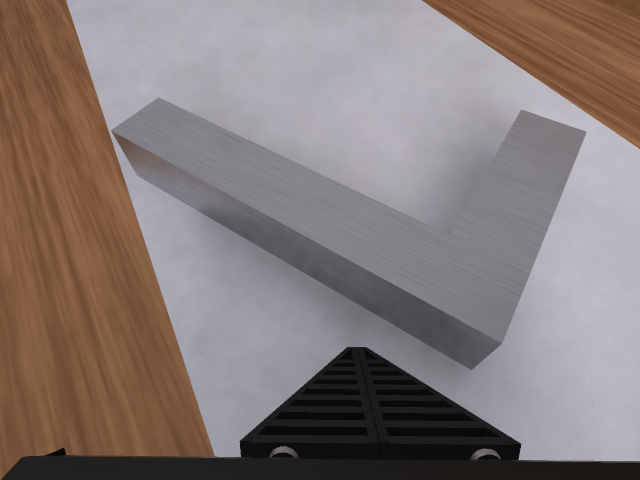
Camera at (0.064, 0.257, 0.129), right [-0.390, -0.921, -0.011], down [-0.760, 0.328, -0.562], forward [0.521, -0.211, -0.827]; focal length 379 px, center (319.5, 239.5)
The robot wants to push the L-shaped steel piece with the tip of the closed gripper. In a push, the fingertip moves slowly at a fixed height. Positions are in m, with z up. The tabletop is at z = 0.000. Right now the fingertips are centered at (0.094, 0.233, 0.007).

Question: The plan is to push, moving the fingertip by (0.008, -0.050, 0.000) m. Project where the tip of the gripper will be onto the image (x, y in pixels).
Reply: (470, 283)

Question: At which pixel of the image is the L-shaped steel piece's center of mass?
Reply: (363, 210)

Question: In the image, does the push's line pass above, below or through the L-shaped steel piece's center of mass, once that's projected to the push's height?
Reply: Below it

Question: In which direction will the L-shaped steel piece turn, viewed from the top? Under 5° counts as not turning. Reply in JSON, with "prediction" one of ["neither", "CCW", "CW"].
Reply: {"prediction": "CCW"}
